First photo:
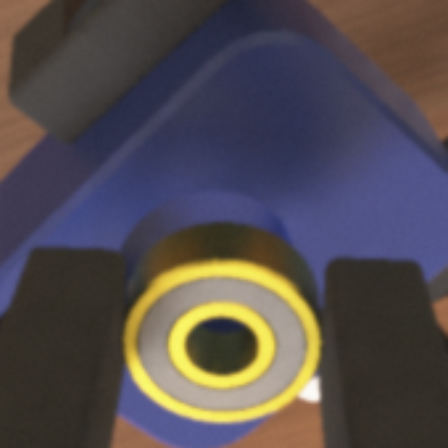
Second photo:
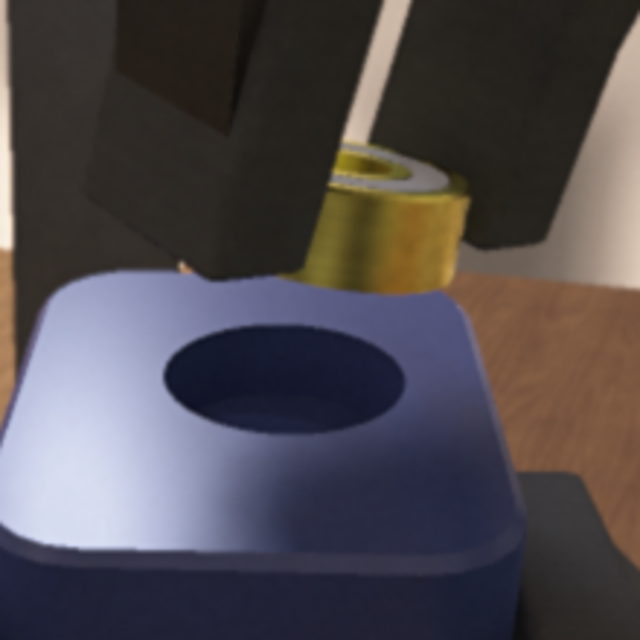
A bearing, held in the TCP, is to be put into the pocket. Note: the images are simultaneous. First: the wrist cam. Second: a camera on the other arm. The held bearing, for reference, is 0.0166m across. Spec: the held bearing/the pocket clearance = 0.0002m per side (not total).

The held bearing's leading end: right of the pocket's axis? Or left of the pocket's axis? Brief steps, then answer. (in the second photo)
Leading end at (326, 253), pocket at (284, 375)
Gap along the axis ≈ 10.3 mm
Pushed straight in, it lands at (319, 391)
Its miss has a component of 36.3 px right
Scale that way ≈ 14.31 px/mm
Offset = 36.3 / 14.31 = 2.5 mm
Answer: Right

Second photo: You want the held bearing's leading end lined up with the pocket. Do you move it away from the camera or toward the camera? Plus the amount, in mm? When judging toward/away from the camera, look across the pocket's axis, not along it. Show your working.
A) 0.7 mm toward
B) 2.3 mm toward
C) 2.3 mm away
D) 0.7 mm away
The second photo: leading end at (326, 253), pocket at (284, 375)
The first photo: leading end at (223, 303), pocket at (205, 269)
Let g be the gap along the axis, d the offset away from the second photo's camera, and s the offset to the right in the second photo
s ≈ 2.5 mm
In the second photo it looks 8.1 mm out along the axis: 0.89 g + 0.46 d - 0.01 s = 8.1
In the first photo it looks 0.7 mm across the axis (right is positive): -0.86 d - 0.5 s = 0.7
Solving: g = 10.3 mm, d = -2.3 mm
Answer: C

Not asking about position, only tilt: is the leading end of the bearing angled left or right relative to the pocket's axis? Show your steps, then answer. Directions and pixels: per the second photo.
Leading end at (326, 253)
10 mm back along its center line: (355, 100)
If it were straight, that would be at (334, 102)
The difference has a component of 21.4 px right
At about 16.07 px/mm, that's 21.4 / 16.07 = 1.3 mm
Its tail end leans asin(1.3 / 10) = 7° that way, so its leading end points left
Answer: Left

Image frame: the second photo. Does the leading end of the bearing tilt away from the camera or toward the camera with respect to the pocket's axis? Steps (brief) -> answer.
If it were straight, the bearing would be seen about 68° from end-on
It's seen about 76° from end-on
Its tail end leans 76 - 68 = 8° away from the camera, so its leading end points toward the camera
Answer: Toward
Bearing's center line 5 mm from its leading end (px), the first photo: (222, 338)
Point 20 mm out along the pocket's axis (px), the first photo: (243, 407)
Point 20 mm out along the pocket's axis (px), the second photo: (294, 95)
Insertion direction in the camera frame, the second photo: [-0.02, 0.87, 0.49]
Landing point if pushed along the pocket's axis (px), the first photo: (205, 239)
